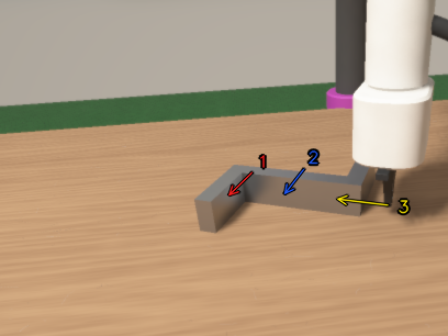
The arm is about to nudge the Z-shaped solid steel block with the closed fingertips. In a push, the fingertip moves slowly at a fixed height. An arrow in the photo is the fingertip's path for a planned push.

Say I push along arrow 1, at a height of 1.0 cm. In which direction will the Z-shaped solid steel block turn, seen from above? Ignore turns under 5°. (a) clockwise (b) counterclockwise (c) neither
b
